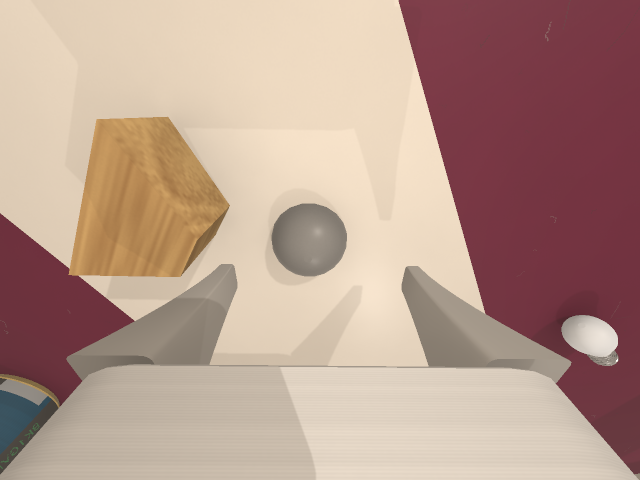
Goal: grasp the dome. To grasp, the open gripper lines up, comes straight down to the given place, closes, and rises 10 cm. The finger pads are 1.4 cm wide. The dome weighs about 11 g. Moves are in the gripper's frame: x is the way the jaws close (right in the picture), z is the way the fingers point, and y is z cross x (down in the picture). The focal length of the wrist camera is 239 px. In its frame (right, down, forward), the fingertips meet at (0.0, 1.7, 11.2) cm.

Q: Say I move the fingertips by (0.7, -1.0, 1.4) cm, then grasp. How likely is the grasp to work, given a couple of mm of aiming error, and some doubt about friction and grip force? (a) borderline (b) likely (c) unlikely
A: a
